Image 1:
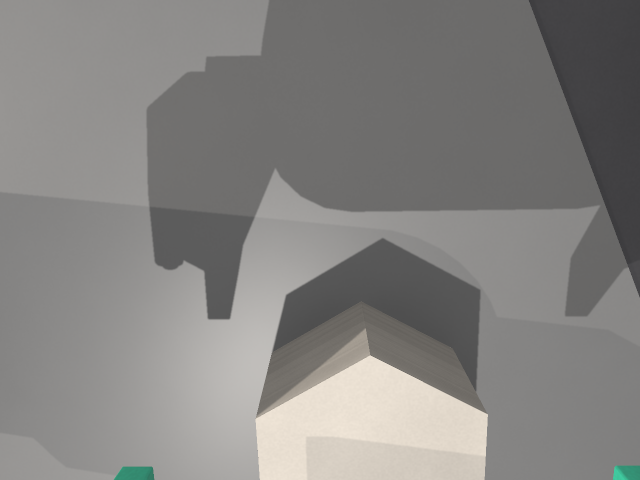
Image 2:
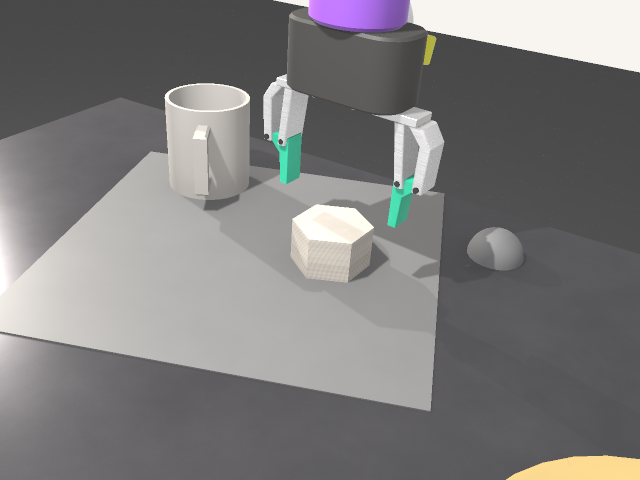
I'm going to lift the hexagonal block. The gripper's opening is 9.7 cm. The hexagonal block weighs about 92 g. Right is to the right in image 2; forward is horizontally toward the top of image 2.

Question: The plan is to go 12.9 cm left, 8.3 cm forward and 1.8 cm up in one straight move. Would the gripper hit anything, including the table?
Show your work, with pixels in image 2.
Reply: Path of the gripper's tip: (341, 199) to (194, 128)
Height above the table: 5.5 cm to 7.3 cm
After 7.9 cm, a finger hits the mug at (207, 135).
Answer: Yes
